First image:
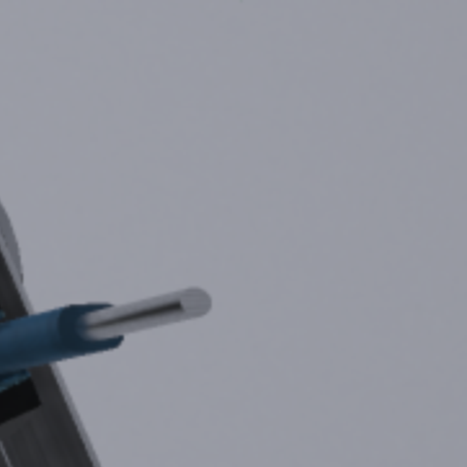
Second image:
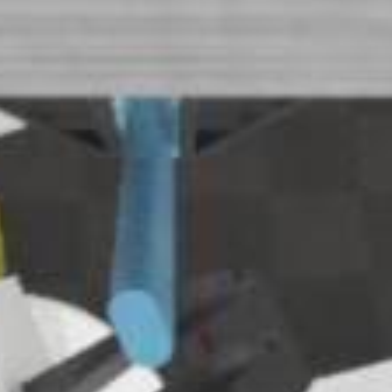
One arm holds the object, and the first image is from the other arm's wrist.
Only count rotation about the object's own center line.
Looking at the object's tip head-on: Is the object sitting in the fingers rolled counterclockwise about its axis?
No
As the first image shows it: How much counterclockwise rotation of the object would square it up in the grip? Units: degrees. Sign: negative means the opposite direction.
19
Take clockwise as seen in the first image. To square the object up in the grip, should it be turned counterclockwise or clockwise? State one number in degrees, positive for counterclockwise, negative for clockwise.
19
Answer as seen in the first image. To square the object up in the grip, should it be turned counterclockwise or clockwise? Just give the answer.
Counterclockwise
